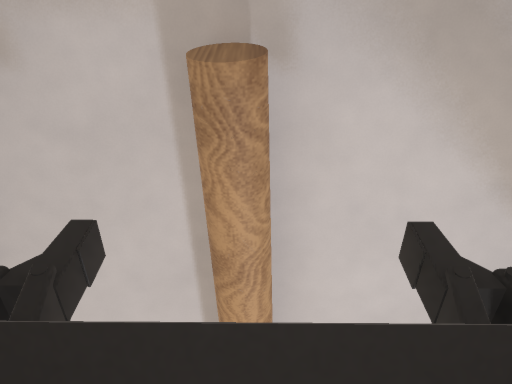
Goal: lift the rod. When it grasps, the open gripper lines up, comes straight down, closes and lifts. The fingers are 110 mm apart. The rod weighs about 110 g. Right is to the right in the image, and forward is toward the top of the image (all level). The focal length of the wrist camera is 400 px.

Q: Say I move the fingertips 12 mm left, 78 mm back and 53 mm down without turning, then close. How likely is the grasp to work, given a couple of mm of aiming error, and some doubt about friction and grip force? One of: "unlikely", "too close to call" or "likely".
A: likely
